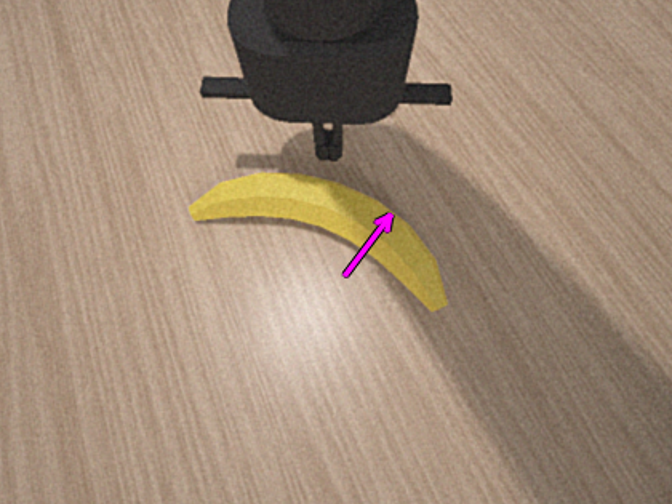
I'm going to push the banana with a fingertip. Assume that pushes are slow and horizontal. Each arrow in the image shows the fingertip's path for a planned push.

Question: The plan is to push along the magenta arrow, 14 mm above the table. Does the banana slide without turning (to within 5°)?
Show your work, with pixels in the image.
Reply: The push goes from [345, 274] to [389, 216].
In the image, it goes mostly up.
The center of mass is at [325, 216].
The push's line passes right of the center of mass.
Pushing up, right of the center of mass, turns it counterclockwise.
Answer: No
